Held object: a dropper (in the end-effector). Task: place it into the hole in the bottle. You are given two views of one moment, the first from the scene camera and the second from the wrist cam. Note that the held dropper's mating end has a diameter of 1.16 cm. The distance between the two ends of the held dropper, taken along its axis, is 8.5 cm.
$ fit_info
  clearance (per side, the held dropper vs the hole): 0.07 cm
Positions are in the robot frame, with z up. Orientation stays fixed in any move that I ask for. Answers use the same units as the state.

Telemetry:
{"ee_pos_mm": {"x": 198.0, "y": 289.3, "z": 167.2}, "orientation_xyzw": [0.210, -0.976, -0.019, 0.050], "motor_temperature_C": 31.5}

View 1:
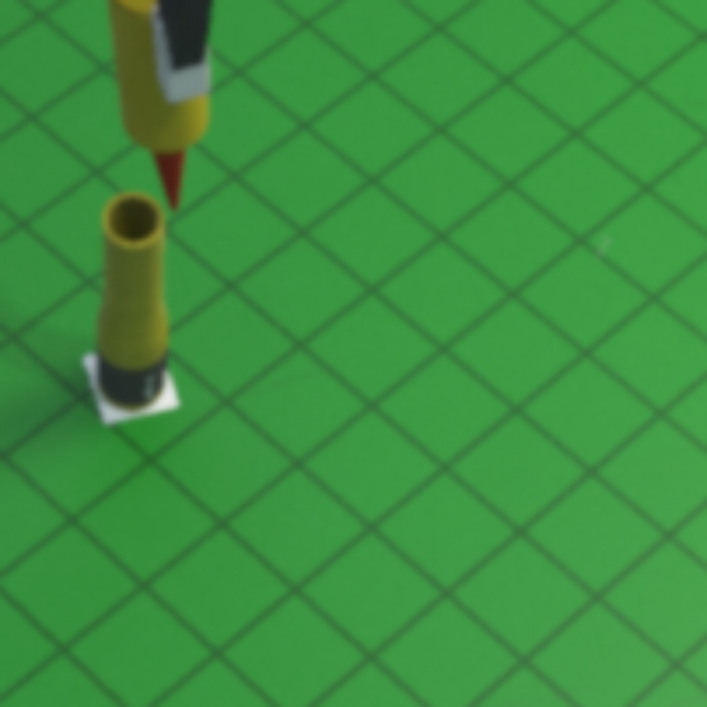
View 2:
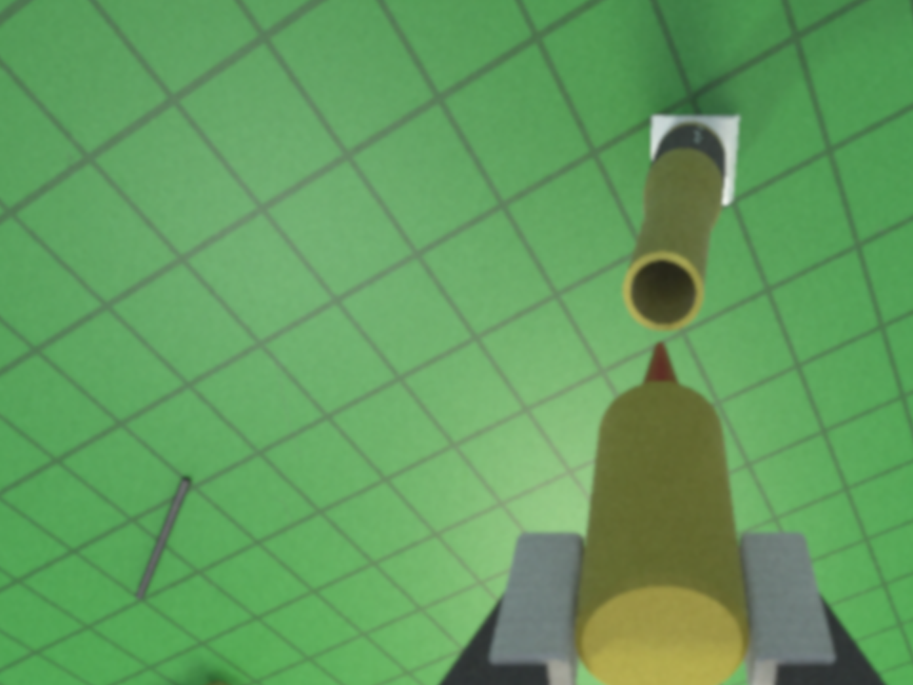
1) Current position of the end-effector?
{"x": 198.0, "y": 289.3, "z": 167.2}
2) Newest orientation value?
[0.210, -0.976, -0.019, 0.050]
